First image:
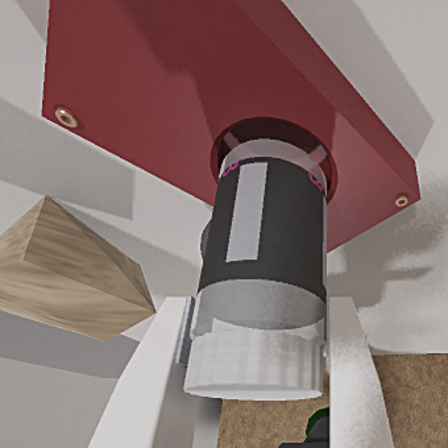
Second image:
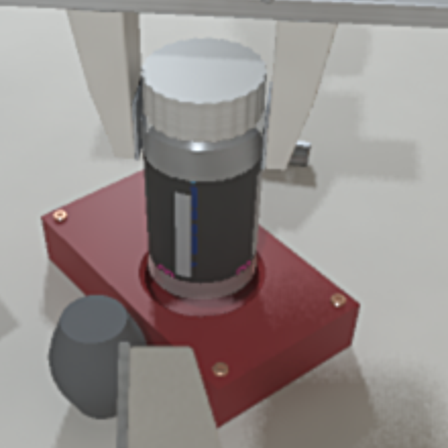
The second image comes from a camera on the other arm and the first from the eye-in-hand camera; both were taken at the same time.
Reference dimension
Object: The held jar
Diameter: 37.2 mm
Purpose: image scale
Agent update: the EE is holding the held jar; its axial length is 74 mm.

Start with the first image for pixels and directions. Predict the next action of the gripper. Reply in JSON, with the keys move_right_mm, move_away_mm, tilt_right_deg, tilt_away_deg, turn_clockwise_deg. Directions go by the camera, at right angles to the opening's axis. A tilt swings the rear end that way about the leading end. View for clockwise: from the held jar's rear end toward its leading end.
{"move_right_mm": 0.0, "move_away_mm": 0.0, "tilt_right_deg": 0, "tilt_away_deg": 0, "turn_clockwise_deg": 0}
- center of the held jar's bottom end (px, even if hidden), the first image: (275, 183)
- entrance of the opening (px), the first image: (276, 179)
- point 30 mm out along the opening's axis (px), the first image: (269, 248)
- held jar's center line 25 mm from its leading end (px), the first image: (270, 241)
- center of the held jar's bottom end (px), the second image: (202, 266)
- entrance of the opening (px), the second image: (202, 270)
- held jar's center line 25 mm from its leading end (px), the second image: (202, 209)
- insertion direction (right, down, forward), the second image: [0.02, 0.63, 0.78]
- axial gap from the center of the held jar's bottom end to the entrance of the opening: 2 mm
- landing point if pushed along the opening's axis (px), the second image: (202, 270)
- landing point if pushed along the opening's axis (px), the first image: (276, 179)
